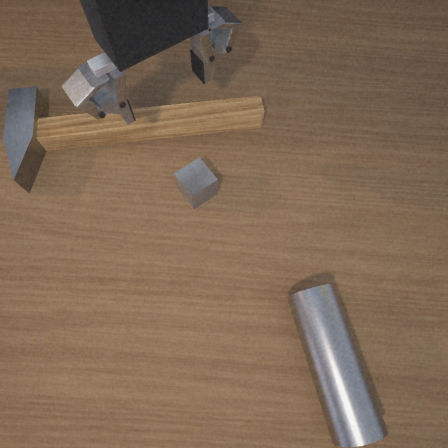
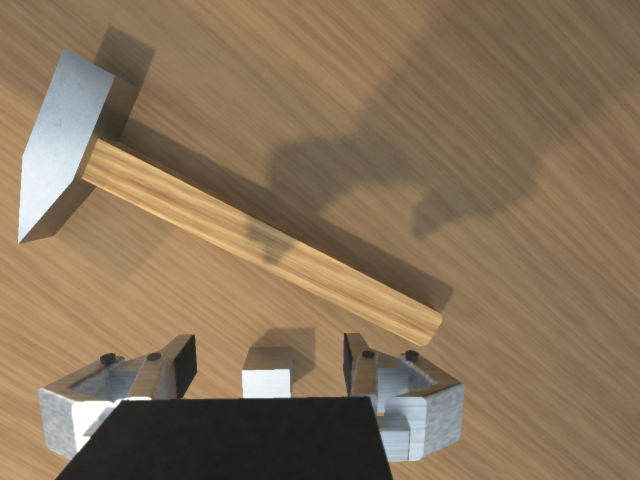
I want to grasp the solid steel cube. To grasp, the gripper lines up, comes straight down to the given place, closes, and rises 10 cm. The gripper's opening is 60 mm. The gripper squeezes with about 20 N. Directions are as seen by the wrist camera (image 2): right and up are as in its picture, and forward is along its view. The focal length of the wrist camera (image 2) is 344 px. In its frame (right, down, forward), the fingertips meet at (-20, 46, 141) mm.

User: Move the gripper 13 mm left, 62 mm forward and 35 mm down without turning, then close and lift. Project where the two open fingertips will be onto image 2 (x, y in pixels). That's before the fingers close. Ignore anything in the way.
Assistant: (212, 378) and (314, 377)

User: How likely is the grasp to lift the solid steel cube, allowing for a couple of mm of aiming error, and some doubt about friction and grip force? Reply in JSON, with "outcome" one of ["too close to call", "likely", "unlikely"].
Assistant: {"outcome": "likely"}
